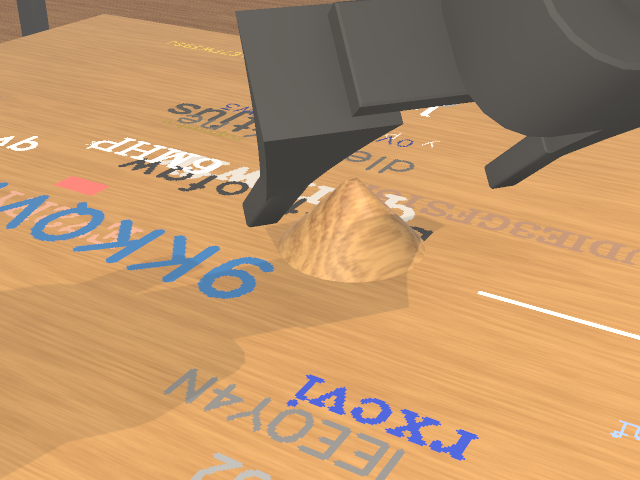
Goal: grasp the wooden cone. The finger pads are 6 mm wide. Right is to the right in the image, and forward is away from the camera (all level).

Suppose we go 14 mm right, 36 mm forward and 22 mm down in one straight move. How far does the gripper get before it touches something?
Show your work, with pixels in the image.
Path of the gripper's tip: (385, 193) to (414, 206)
Height above the table: 25 mm to 3 mm
After 25 mm, a finger hits the wooden cone at (305, 227).
Answer: About 25 mm
